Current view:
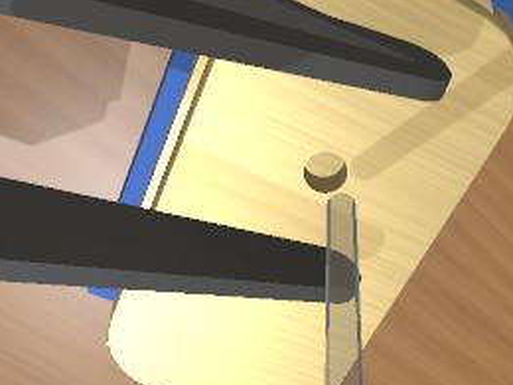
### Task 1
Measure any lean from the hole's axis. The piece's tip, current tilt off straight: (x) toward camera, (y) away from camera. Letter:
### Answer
y

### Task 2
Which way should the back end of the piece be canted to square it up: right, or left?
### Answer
It should be canted right.

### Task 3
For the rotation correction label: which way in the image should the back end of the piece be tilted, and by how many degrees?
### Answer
Right, 2.9°

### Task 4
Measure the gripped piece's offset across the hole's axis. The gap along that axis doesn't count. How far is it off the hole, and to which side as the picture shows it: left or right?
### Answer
2.5 mm to the right

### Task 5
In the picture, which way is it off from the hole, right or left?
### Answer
right

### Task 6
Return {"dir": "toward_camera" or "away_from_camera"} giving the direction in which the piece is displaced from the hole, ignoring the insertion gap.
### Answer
{"dir": "away_from_camera"}
